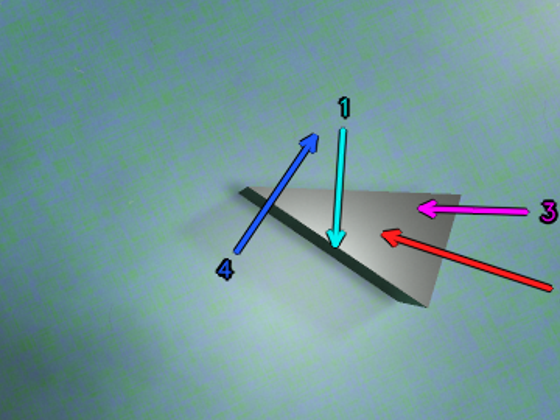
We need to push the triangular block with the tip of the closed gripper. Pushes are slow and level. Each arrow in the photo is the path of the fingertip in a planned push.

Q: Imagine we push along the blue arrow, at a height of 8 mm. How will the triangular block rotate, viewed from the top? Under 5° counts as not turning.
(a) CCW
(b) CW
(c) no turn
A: b
